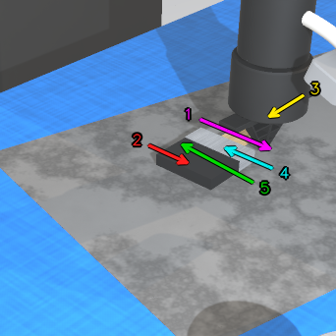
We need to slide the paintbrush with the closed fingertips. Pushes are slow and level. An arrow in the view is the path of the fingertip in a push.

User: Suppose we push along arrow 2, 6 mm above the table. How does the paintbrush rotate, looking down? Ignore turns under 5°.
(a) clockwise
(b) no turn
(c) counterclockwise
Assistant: c
